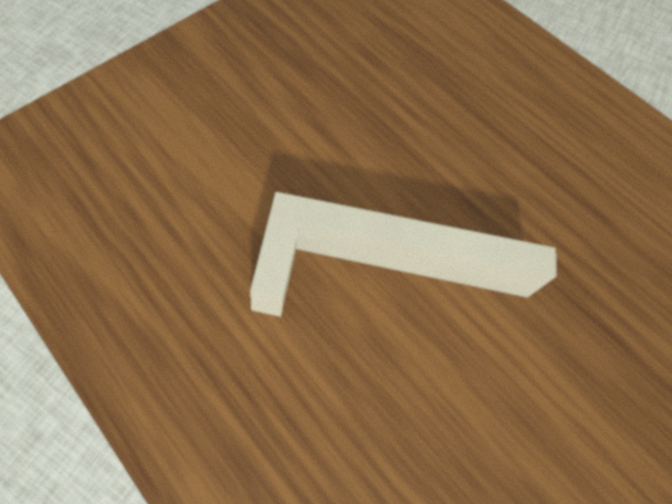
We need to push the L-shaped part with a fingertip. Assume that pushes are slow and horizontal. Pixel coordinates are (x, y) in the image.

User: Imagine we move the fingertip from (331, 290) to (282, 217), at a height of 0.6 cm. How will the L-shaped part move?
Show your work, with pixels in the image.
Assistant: In the image, it goes mostly up.
The center of mass is at (375, 250). Projected to the push's height, it's at (372, 257).
The push's line passes left of the center of mass.
Pushing up, left of the center of mass, turns it clockwise.
Answer: It slides, and turns clockwise by about 20° (seen from above).
